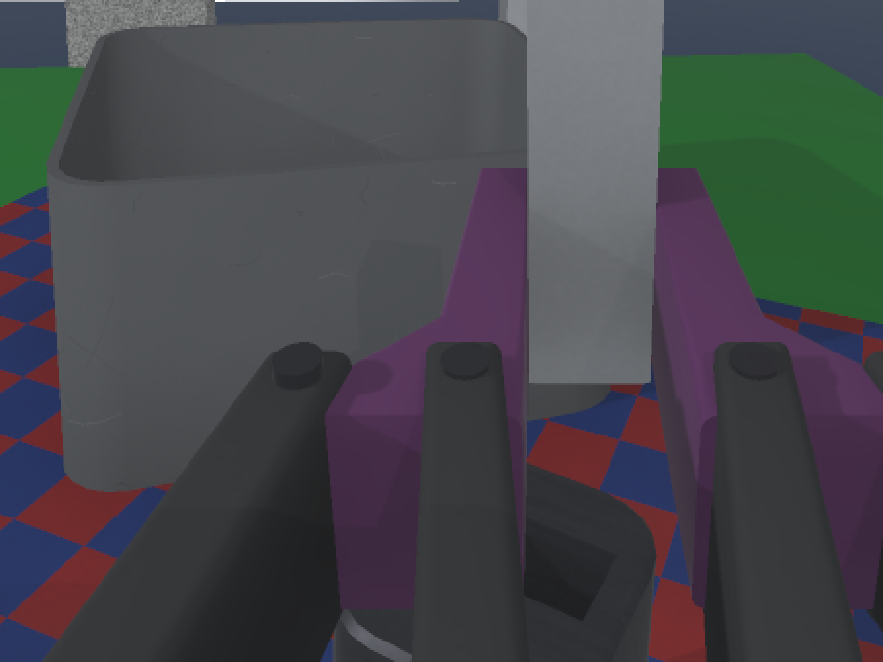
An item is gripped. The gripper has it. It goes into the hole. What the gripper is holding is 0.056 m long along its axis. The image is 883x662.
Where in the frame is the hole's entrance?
(541, 561)
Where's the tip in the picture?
(587, 361)
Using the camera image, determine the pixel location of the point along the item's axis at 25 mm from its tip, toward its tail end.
(590, 197)
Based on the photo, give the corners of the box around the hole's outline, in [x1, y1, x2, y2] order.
[463, 509, 617, 621]
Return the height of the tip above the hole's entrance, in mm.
32.4
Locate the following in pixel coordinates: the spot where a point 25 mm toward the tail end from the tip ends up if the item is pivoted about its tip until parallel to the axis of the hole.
(599, 189)
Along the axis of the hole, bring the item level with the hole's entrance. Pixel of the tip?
(573, 565)
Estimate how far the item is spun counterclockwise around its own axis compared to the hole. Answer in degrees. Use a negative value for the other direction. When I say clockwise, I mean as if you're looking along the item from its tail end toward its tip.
25.8
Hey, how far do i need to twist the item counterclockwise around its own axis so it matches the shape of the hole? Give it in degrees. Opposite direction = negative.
-25.8
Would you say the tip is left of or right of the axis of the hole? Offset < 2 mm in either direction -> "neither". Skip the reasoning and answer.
right
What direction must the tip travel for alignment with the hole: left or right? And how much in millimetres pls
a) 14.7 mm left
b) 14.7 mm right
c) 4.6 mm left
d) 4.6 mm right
c
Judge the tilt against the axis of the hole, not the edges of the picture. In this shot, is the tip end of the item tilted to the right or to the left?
It's tilted to the right.
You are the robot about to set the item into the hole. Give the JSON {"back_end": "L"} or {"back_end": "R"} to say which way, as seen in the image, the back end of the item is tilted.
{"back_end": "L"}
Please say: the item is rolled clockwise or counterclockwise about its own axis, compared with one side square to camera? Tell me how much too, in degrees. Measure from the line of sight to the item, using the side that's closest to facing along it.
3.0° counterclockwise
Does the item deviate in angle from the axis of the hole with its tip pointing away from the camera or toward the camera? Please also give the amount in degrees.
5.3° away
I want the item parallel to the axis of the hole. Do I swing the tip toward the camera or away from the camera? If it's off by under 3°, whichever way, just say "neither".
toward
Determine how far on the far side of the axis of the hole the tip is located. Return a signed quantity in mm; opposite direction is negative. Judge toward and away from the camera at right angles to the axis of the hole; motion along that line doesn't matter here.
-0.1
